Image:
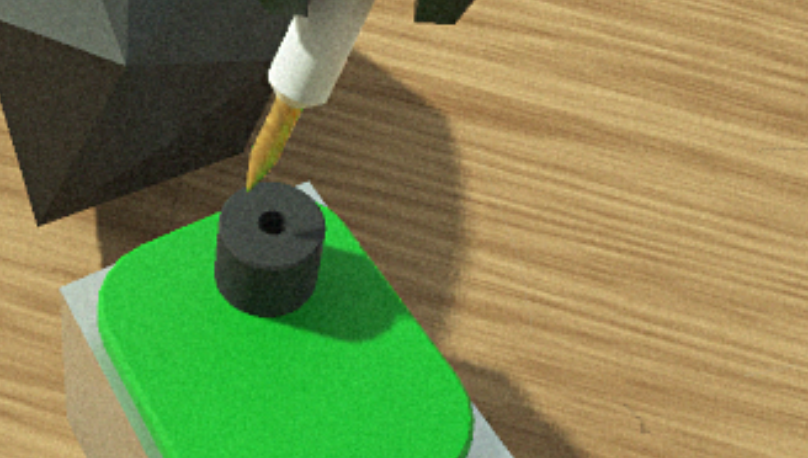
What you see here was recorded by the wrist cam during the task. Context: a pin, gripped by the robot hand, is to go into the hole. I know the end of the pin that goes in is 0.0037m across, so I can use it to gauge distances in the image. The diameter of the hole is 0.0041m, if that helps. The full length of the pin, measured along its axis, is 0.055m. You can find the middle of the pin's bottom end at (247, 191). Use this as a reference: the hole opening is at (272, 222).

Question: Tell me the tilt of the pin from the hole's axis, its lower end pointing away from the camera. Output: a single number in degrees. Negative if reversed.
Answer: -19

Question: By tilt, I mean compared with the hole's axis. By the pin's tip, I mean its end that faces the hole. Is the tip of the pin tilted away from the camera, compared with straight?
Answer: No

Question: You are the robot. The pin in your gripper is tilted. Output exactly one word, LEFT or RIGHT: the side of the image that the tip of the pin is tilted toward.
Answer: LEFT

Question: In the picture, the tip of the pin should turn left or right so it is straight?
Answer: right

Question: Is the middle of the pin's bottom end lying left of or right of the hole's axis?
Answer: left

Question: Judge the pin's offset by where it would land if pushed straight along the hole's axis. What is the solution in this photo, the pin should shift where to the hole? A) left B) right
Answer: B

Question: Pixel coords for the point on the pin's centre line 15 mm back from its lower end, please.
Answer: (291, 99)

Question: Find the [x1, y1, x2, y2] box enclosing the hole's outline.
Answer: [258, 210, 287, 235]

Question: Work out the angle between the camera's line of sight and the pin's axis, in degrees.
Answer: 59

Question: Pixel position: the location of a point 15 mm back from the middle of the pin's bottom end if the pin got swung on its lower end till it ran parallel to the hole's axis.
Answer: (256, 115)
